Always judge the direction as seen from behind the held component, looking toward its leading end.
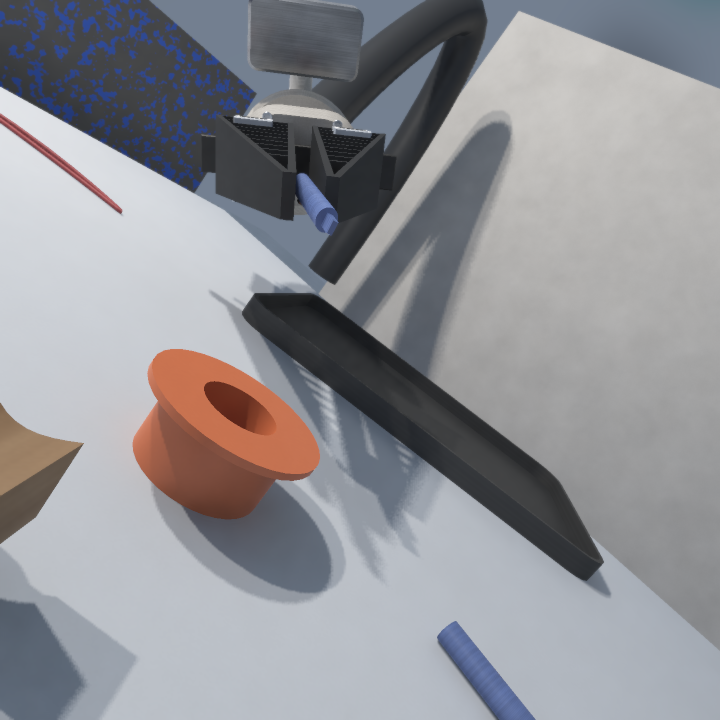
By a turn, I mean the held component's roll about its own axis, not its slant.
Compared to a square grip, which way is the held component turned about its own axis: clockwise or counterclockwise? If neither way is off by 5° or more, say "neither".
Counterclockwise
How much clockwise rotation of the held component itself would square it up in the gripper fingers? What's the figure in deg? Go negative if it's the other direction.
23
